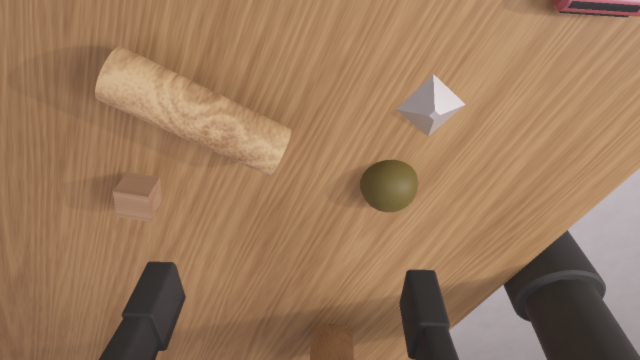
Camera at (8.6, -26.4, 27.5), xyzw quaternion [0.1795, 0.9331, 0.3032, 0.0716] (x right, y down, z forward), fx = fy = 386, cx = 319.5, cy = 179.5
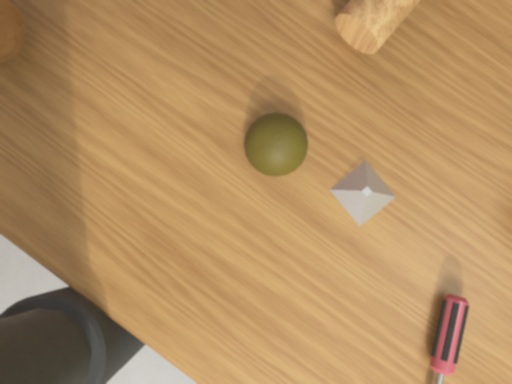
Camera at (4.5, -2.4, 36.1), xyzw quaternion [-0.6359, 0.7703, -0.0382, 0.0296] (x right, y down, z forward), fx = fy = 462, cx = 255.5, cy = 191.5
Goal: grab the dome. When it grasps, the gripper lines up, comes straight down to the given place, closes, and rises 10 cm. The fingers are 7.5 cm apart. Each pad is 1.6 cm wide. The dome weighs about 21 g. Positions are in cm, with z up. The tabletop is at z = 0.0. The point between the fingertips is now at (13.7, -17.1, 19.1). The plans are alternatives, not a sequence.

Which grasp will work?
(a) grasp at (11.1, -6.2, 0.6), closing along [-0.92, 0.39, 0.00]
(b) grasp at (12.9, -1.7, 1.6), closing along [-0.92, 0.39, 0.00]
(a)

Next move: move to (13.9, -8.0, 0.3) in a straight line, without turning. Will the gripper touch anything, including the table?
Yes.
